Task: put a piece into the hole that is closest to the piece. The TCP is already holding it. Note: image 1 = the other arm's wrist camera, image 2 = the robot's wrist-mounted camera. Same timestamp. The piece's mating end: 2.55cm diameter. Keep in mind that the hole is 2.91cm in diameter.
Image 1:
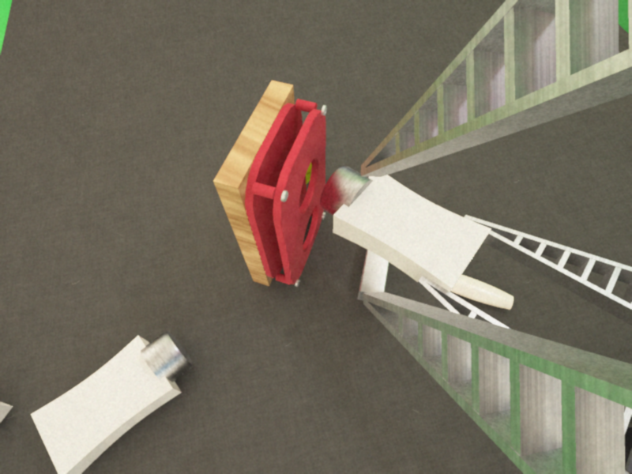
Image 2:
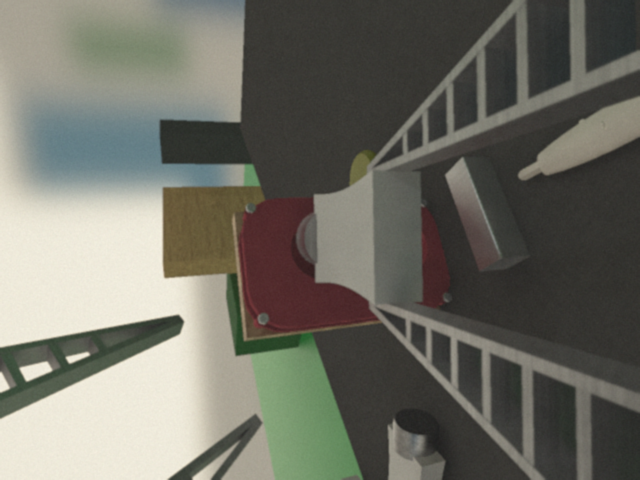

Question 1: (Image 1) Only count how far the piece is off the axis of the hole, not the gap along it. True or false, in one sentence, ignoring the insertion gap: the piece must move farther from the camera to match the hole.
True, it must move farther from the camera.
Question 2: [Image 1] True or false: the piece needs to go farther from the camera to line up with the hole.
True
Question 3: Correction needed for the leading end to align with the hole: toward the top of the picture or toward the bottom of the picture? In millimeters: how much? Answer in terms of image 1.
3 mm down
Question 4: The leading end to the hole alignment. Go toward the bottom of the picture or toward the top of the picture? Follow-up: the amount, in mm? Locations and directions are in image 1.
3 mm down
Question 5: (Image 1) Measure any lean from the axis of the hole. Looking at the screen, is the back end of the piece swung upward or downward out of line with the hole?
downward
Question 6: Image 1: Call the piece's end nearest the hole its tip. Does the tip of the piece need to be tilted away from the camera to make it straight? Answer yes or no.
no
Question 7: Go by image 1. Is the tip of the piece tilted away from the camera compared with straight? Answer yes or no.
yes
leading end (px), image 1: (334, 187)
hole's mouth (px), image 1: (309, 186)
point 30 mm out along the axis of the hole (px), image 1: (363, 201)
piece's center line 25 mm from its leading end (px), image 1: (374, 211)
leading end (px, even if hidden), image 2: (322, 238)
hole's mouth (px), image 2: (321, 249)
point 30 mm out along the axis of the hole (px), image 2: (342, 227)
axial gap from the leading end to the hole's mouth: 14 mm
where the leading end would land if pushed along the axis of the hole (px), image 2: (314, 247)
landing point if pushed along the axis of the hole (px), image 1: (309, 181)
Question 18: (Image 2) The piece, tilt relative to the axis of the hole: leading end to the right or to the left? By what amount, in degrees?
0°
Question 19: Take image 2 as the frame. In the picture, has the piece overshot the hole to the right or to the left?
It has overshot to the left.
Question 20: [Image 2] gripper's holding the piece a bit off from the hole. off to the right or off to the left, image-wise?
to the left
